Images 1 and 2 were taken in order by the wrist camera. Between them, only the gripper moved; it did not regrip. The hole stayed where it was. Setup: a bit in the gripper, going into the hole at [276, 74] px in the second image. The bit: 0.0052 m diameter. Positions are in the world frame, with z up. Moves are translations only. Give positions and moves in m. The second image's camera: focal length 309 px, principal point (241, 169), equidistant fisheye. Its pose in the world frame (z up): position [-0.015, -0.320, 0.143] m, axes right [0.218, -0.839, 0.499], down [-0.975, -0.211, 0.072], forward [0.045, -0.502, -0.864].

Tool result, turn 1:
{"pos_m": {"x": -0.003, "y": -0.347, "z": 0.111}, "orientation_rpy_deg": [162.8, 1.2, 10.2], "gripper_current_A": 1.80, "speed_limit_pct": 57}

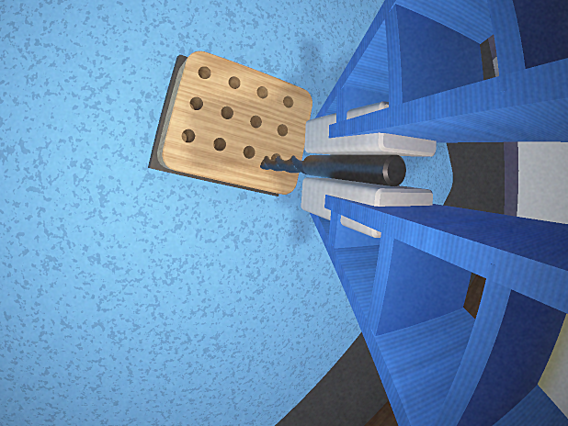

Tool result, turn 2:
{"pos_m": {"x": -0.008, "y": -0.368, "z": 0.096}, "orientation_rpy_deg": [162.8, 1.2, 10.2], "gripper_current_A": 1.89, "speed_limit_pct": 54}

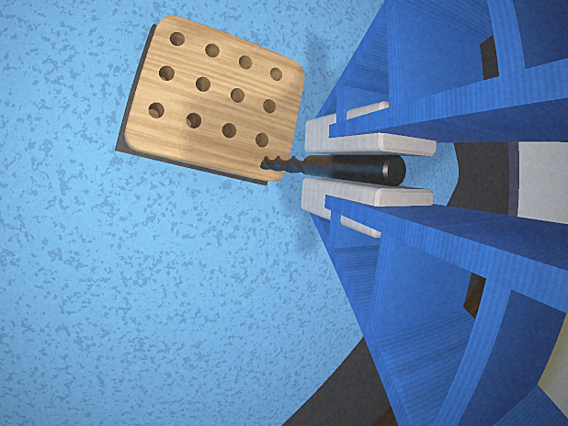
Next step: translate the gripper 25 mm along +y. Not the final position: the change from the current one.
{"x": 0.000, "y": 0.025, "z": 0.000}

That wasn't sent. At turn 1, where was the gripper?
{"x": -0.003, "y": -0.347, "z": 0.111}

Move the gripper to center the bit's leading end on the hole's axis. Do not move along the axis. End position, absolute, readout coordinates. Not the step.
{"x": 0.034, "y": -0.372, "z": 0.097}

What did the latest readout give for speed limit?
54%
